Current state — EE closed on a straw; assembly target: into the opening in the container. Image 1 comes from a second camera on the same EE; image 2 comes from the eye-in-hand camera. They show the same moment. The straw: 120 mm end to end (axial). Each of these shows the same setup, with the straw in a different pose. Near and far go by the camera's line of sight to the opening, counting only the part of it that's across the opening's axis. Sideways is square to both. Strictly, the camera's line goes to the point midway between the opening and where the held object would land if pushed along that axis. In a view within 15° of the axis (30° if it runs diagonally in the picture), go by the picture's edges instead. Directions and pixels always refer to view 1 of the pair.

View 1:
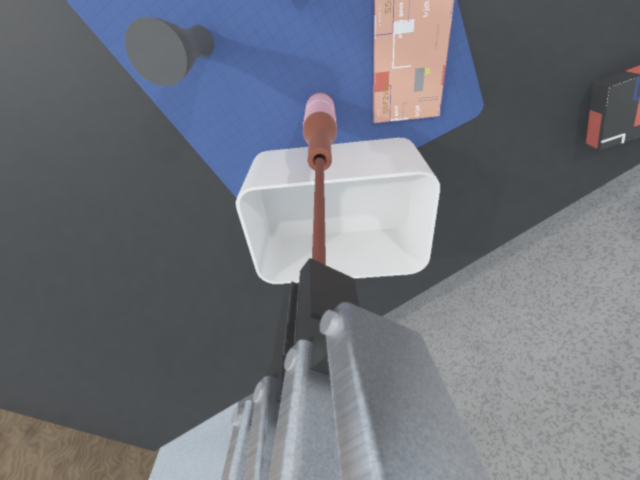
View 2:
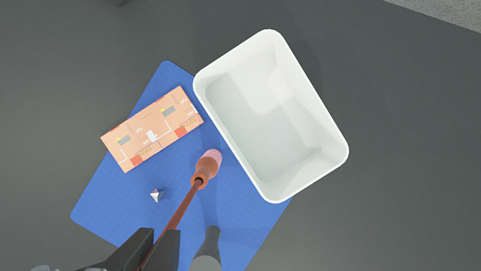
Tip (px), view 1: [319, 161]
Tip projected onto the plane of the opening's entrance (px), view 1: [319, 160]

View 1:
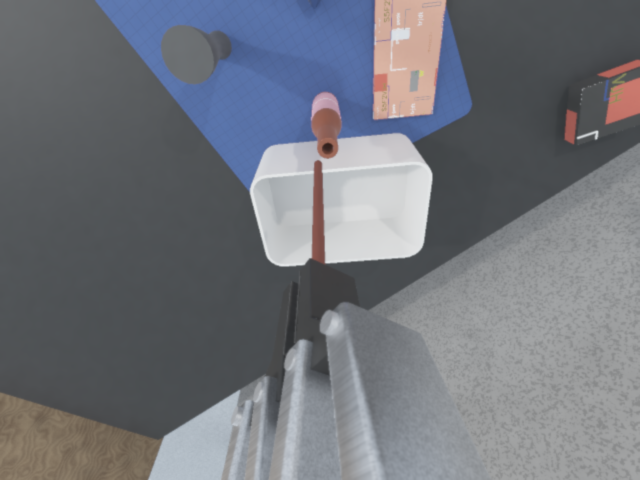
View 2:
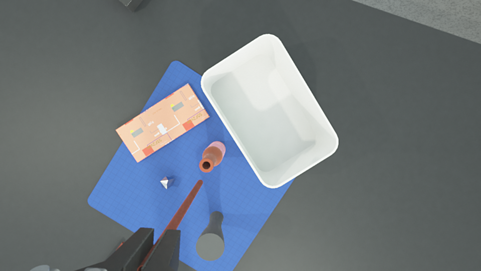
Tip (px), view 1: [318, 164]
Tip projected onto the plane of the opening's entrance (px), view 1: [318, 143]

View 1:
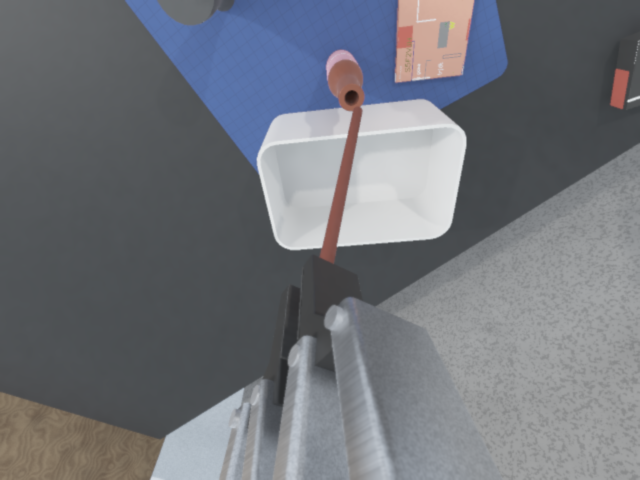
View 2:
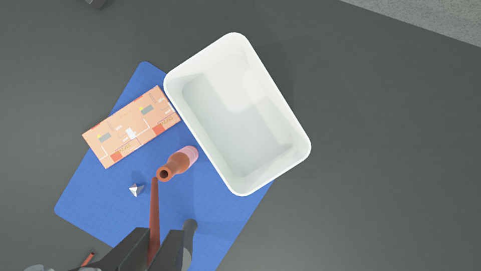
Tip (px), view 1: [357, 111]
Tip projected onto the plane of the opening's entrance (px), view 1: [353, 99]

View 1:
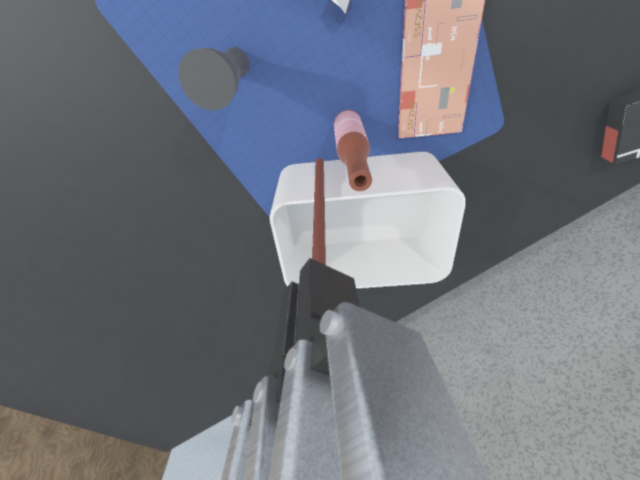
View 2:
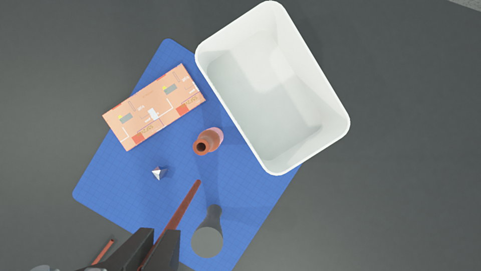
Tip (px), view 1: [319, 161]
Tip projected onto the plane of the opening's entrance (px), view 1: [319, 158]

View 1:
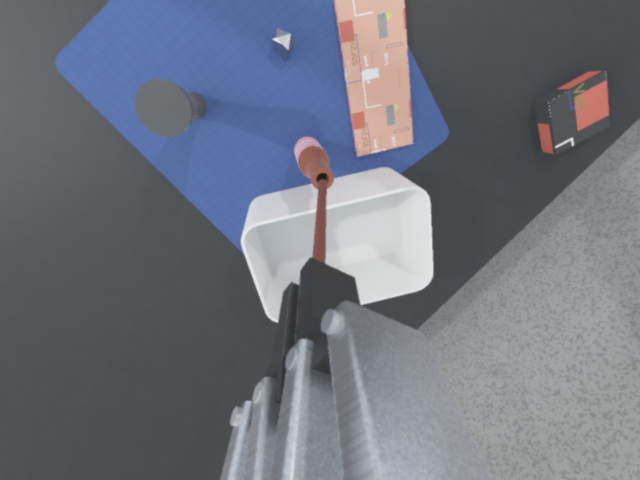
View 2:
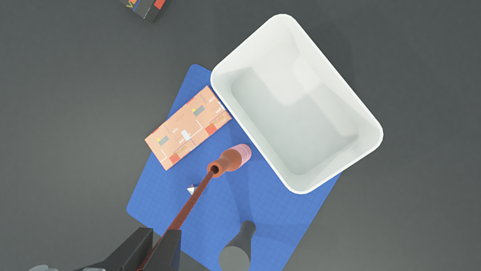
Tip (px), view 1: [322, 183]
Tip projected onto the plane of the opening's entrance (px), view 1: [320, 179]

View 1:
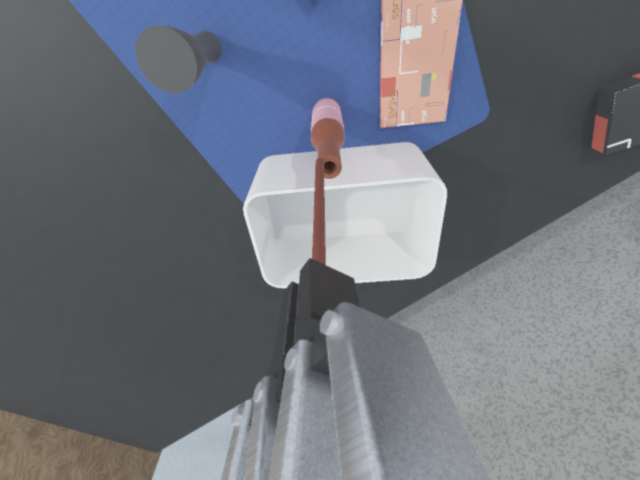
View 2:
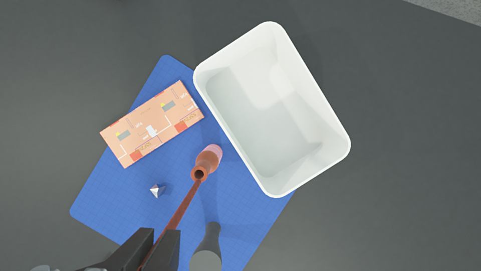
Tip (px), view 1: [319, 161]
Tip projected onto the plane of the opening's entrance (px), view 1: [319, 161]
